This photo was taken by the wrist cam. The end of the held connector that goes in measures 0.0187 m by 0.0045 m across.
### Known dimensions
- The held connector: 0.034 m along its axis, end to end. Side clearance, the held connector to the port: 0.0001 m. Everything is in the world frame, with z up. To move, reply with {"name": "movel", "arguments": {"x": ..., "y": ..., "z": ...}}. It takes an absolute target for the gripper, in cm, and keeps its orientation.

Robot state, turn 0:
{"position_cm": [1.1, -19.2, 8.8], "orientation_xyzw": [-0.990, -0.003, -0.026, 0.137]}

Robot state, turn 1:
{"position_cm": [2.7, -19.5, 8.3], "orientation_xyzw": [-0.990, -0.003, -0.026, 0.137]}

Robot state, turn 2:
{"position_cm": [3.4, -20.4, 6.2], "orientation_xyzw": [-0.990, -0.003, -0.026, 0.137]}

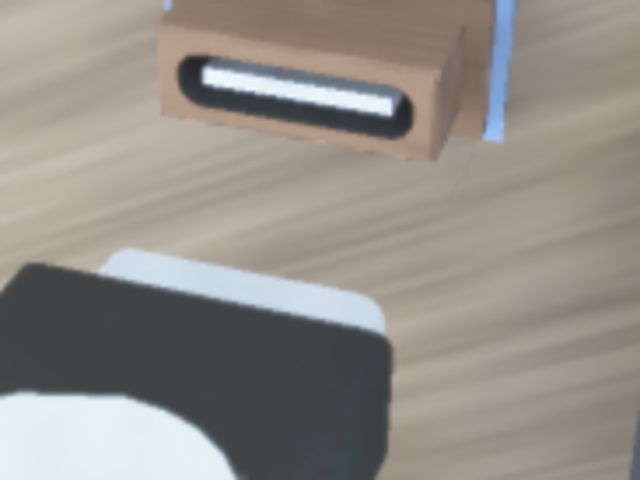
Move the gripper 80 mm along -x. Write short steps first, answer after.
Now at [3.4, -20.4, 6.2]
Move by [-8.0, 0.0, 0.0]
x: 3.4 - 8.0 = -4.6
y: -20.4 + 0.0 = -20.4
z: 6.2 + 0.0 = 6.2
So: {"name": "movel", "arguments": {"x": -4.6, "y": -20.4, "z": 6.2}}
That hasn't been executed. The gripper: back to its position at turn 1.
{"name": "movel", "arguments": {"x": 2.7, "y": -19.5, "z": 8.3}}
